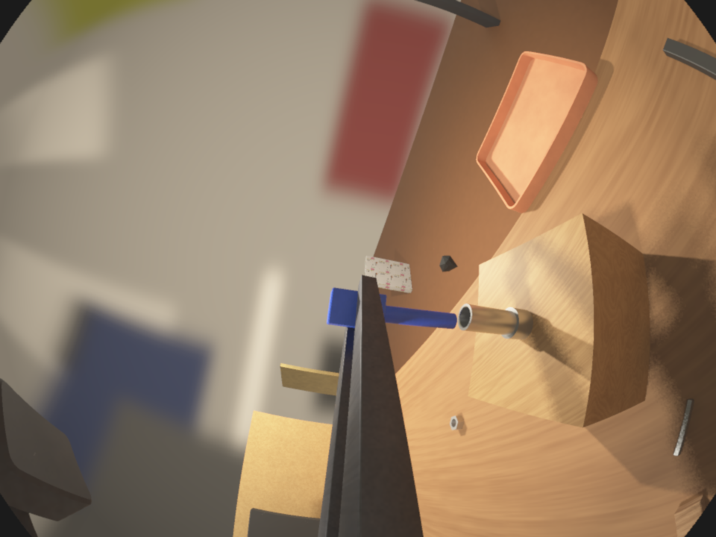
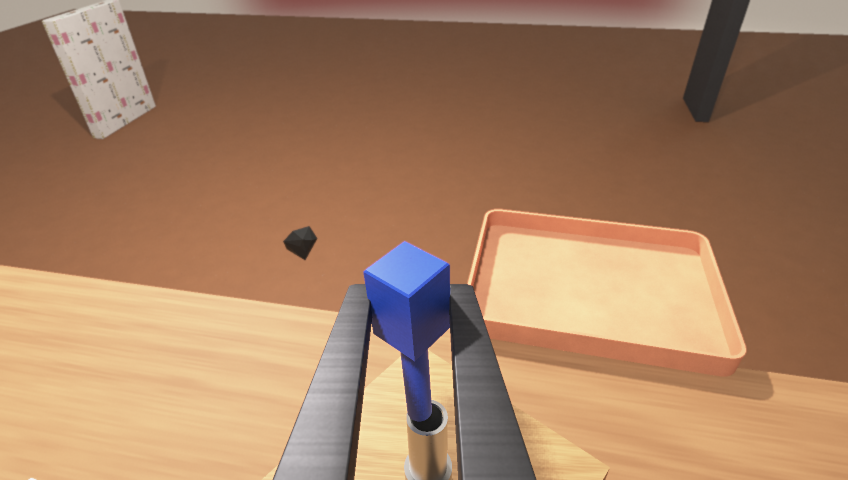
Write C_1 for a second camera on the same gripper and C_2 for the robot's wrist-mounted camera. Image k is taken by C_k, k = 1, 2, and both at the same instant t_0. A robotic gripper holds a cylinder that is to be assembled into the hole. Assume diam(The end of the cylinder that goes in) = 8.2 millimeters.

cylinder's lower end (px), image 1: [453, 321]
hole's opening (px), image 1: [464, 317]
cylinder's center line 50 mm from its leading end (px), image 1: [357, 310]
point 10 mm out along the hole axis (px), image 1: [448, 314]
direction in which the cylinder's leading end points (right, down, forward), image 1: [0.98, 0.15, 0.12]
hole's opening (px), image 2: [427, 416]
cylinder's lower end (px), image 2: [419, 410]
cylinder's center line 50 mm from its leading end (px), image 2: [409, 302]
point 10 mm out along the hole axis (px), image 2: [426, 398]
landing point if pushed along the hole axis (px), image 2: [420, 421]
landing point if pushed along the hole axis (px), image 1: [463, 322]

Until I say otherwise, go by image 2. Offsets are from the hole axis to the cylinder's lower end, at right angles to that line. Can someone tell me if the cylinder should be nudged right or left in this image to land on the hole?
It should be nudged right.

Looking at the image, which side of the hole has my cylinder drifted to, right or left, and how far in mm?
Left, 2.4 mm

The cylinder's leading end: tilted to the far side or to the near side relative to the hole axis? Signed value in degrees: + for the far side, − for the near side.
1

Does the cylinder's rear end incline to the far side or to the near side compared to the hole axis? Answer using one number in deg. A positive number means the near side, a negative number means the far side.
1

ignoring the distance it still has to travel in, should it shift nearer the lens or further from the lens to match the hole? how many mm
further from the lens, 1.6 mm
